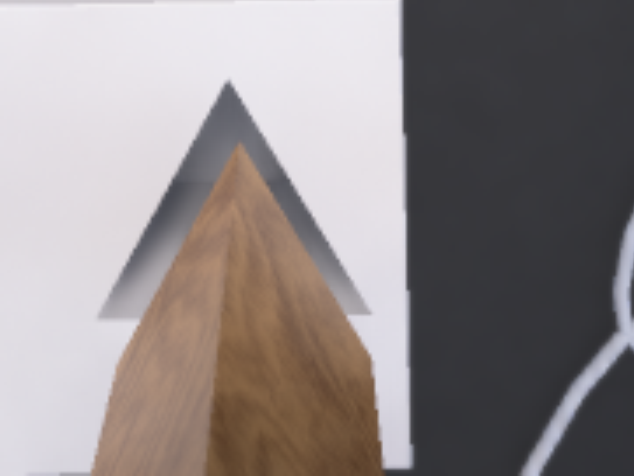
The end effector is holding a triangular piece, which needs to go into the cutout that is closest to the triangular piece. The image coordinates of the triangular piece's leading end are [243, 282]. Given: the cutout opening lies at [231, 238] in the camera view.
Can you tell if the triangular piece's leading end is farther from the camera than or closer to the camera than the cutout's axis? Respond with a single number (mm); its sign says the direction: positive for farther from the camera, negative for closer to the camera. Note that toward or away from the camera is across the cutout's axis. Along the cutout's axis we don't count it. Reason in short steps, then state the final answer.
Tip at [243, 282], cutout at [231, 238]
Gap along the axis ≈ 10.8 mm
Pushed straight in, it lands at [246, 241]
Its miss has a component of 2.1 px farther from the camera
Scale that way ≈ 6.44 px/mm
Offset = 2.1 / 6.44 = 0.3 mm
Answer: 0.3
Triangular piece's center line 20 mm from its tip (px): [236, 375]
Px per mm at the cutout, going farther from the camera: 6.4
